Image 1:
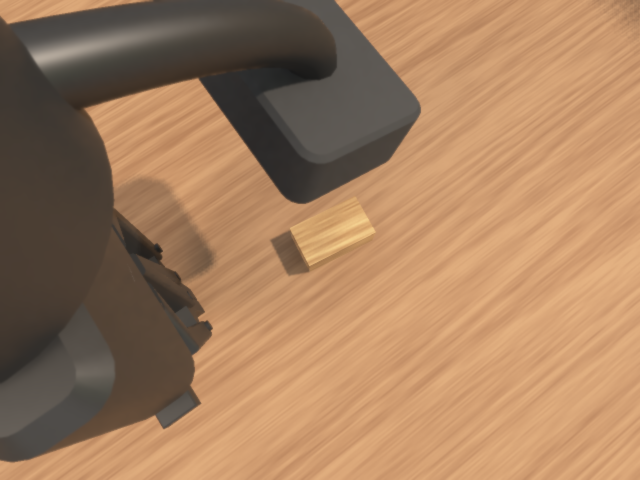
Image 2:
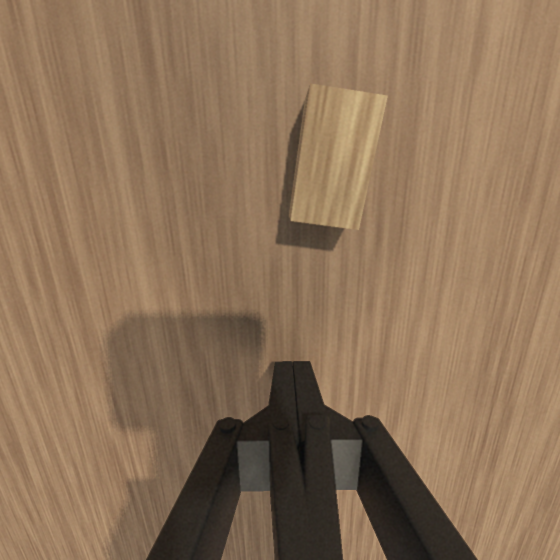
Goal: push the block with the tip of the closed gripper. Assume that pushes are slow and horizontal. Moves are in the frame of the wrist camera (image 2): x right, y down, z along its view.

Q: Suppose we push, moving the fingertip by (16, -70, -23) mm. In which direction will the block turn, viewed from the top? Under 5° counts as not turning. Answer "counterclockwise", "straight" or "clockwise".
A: counterclockwise

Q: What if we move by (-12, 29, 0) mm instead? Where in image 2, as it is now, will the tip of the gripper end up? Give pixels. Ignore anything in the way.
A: (263, 451)

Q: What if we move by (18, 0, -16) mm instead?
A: (346, 396)

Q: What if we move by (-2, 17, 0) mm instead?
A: (288, 423)
